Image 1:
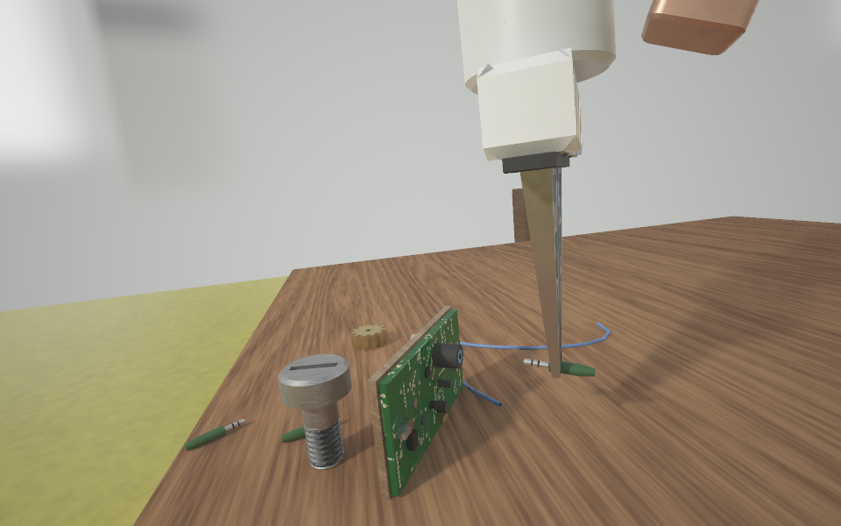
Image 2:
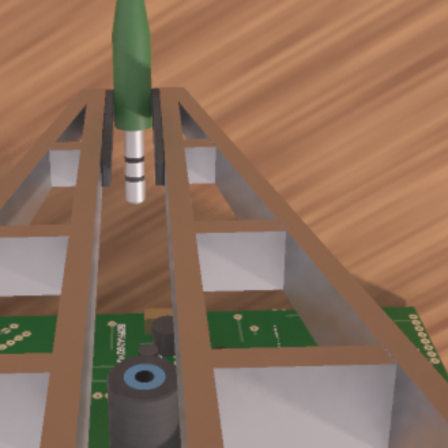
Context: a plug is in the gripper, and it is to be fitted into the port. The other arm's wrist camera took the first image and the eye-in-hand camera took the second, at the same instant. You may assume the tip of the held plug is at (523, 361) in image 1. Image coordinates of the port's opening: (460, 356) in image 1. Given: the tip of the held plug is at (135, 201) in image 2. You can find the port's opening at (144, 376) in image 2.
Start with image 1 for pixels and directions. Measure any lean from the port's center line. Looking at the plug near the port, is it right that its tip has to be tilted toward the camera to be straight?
No

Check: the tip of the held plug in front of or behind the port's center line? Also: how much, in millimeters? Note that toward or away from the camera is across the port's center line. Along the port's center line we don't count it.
Behind, 1.2 mm

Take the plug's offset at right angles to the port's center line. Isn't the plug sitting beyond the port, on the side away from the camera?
Yes

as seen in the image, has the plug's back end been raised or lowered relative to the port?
it's been lowered.

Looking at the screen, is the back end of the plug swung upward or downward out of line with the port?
downward
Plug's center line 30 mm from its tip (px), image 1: (580, 370)
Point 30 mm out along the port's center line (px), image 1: (511, 359)
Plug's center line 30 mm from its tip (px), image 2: (131, 34)
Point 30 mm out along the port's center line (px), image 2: (141, 237)
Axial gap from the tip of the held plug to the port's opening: 36.9 mm
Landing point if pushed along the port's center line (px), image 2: (139, 374)
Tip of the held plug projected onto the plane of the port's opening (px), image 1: (460, 357)
